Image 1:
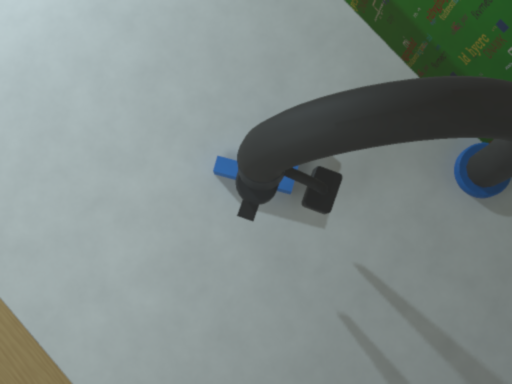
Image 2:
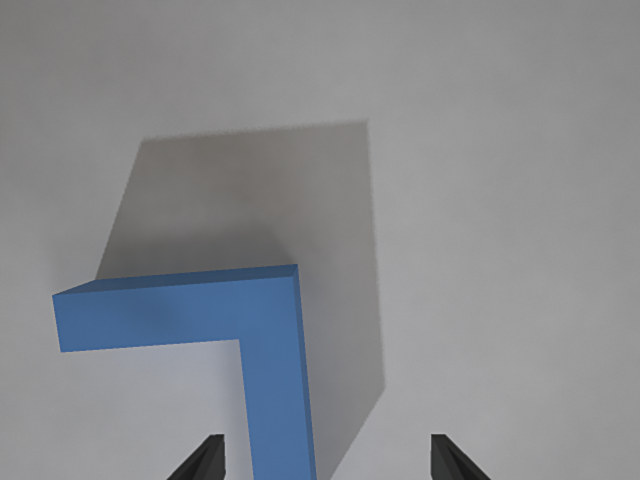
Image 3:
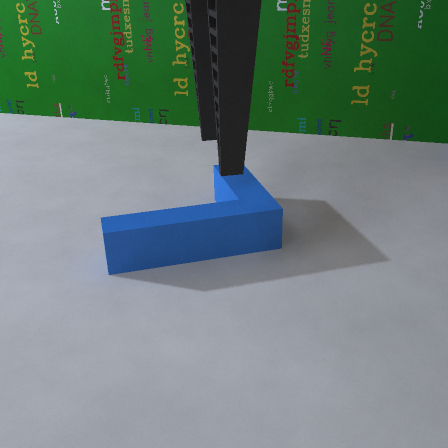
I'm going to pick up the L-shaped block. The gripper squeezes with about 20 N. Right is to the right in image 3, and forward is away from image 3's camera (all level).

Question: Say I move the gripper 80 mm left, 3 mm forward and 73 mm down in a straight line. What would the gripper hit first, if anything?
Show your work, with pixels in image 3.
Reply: Path of the gripper's tip: (220, 155) to (111, 252)
Height above the table: 84 mm to 11 mm
Nothing is in the way.
Answer: Nothing
